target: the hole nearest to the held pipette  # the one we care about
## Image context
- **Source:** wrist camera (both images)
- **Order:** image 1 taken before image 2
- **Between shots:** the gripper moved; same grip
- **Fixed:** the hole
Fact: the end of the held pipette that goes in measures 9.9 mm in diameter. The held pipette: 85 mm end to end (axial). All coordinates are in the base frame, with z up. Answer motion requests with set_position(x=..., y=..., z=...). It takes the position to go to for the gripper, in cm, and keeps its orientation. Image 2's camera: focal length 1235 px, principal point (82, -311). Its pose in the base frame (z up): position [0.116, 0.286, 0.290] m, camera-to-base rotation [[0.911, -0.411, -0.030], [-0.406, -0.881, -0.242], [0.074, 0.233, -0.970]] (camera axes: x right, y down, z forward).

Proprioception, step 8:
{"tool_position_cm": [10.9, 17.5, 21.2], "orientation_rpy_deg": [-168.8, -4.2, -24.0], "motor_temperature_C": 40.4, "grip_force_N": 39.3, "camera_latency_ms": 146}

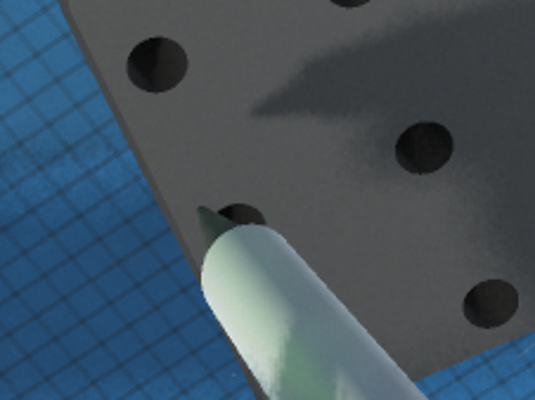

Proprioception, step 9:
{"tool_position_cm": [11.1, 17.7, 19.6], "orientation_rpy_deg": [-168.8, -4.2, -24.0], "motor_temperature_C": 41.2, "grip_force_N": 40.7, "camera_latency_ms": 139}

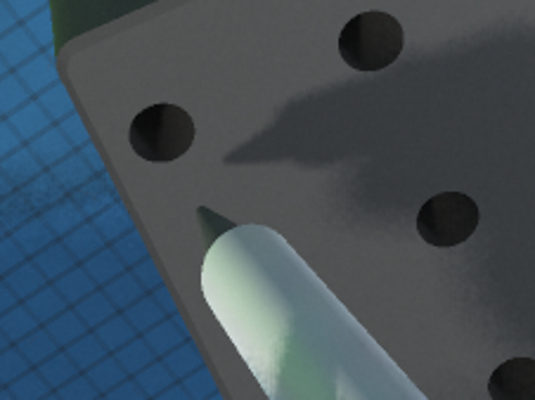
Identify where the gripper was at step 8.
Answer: [10.9, 17.5, 21.2]
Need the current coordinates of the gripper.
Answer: [11.1, 17.7, 19.6]
